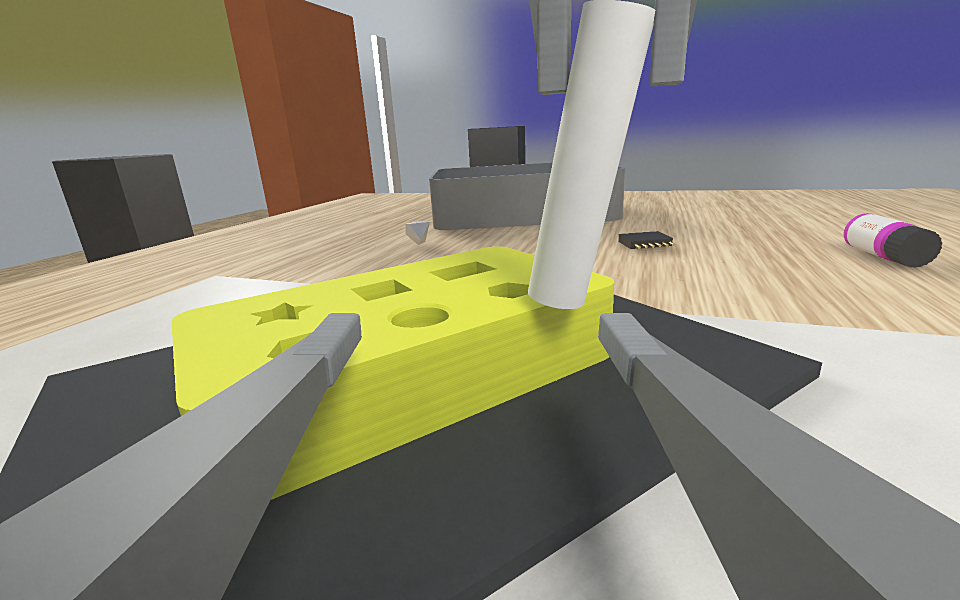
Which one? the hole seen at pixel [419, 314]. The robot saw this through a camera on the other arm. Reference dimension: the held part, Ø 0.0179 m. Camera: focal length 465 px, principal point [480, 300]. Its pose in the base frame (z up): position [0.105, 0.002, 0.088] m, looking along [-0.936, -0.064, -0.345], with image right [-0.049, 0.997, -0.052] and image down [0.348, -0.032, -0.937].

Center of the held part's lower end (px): [555, 296]
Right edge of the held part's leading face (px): [583, 300]
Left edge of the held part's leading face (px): [527, 293]
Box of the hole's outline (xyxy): [390, 304, 448, 326]
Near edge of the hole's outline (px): [416, 326]
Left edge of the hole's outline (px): [391, 316]
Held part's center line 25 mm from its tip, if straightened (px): [556, 217]
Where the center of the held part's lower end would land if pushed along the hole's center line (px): [555, 305]
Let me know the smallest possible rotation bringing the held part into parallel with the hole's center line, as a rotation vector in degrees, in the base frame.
[11, -3, 0]
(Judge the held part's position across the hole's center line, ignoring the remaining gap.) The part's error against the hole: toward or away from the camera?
Away
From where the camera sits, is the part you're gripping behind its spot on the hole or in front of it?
Behind
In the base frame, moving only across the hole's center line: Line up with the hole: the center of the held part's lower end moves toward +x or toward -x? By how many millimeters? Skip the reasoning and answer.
5 mm +x
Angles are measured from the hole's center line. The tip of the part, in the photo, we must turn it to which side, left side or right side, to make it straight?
right
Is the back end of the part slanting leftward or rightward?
It slants rightward.
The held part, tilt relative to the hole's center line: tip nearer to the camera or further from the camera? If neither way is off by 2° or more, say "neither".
Further
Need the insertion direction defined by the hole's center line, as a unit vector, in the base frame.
[0.00, 0.00, -1.00]
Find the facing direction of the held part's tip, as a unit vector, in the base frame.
[-0.05, -0.19, -0.98]
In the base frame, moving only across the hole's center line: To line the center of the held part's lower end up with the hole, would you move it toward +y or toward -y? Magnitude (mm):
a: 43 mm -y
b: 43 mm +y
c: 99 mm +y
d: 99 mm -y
a
